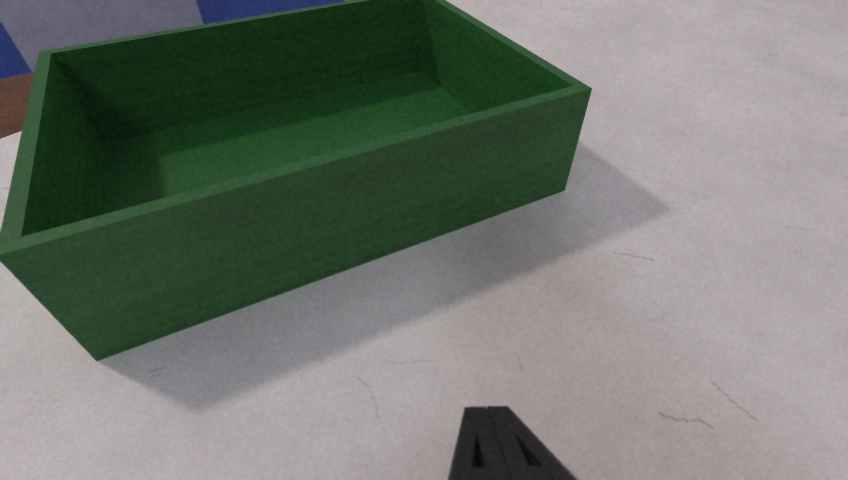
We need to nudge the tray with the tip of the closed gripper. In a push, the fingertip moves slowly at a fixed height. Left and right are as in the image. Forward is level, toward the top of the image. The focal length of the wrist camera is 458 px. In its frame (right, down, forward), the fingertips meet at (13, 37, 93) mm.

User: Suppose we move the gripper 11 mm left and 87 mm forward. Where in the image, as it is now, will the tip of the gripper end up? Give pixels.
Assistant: (428, 169)

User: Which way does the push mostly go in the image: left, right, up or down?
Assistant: up

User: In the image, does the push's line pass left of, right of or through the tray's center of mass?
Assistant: Right of it

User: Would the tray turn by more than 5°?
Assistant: Yes
